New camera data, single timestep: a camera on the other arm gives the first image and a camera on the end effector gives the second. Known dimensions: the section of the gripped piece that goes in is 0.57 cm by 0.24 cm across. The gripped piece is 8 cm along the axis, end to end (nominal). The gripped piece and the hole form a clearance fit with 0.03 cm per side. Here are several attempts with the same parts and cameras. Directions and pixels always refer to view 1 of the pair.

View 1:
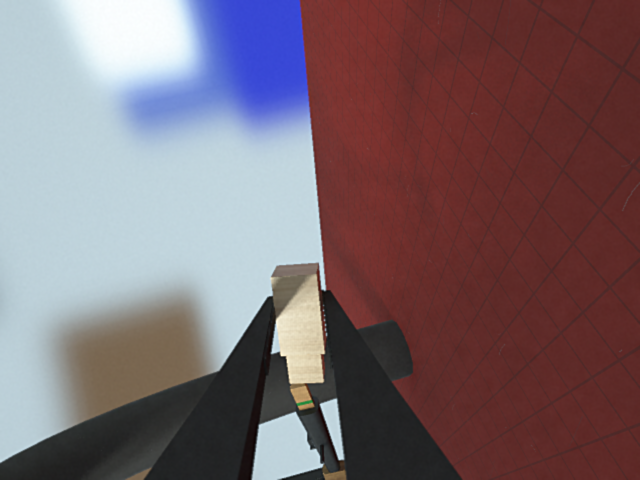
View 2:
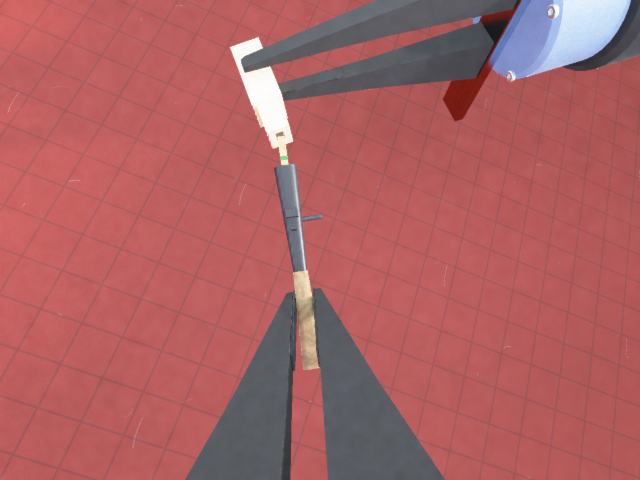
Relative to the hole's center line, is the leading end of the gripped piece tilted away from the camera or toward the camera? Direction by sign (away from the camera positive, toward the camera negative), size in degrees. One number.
-10

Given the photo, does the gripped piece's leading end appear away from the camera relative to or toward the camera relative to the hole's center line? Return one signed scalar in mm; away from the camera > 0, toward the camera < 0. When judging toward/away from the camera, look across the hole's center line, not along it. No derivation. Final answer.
0.8

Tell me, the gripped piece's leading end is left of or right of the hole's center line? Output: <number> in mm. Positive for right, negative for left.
-3.9

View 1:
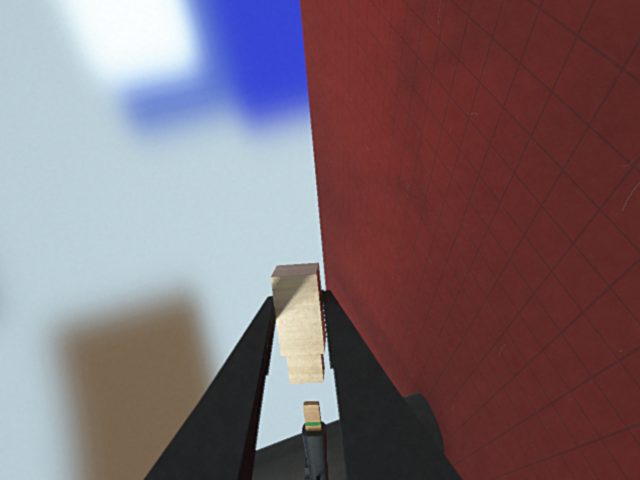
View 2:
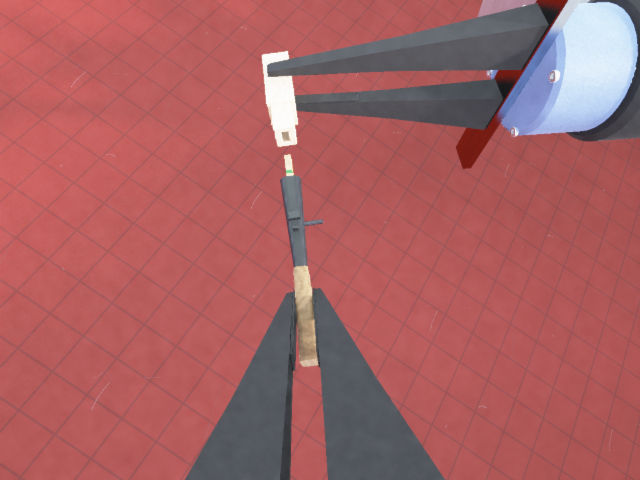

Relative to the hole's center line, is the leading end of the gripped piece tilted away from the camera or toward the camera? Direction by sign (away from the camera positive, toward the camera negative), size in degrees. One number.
0

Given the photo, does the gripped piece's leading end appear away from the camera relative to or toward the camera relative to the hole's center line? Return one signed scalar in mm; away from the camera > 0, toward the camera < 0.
0.0

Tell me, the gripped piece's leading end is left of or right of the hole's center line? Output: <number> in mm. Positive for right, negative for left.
0.0
